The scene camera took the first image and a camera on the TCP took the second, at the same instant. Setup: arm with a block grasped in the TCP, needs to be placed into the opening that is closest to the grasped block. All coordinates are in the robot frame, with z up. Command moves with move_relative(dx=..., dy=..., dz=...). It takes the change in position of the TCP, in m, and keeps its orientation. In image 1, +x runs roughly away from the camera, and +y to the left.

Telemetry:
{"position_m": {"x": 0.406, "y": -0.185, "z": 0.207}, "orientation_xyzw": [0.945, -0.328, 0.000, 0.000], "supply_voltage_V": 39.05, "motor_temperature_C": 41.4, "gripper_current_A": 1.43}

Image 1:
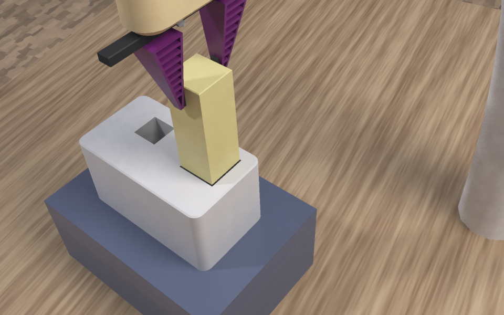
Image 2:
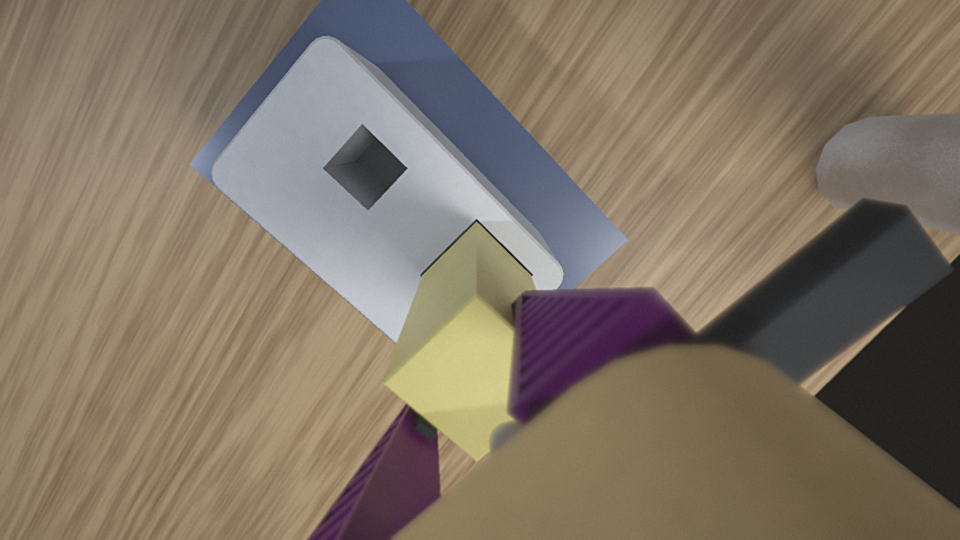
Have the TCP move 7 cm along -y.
move_relative(dx=0.000, dy=-0.070, dz=0.000)
